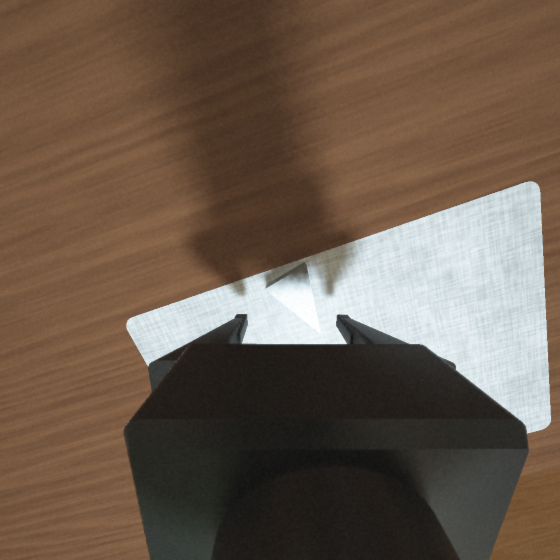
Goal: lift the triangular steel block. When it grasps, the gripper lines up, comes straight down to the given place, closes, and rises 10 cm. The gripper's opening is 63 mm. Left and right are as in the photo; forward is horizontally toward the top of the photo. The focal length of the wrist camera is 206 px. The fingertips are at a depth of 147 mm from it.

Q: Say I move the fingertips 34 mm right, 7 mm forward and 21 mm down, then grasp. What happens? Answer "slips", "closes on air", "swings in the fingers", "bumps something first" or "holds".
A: bumps something first

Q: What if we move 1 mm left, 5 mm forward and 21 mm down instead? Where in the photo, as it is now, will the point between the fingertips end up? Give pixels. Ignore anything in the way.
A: [288, 303]

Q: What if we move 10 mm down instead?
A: [291, 314]

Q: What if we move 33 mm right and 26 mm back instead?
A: [335, 352]

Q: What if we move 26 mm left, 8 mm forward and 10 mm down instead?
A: [256, 304]

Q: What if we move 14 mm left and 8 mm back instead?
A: [271, 330]
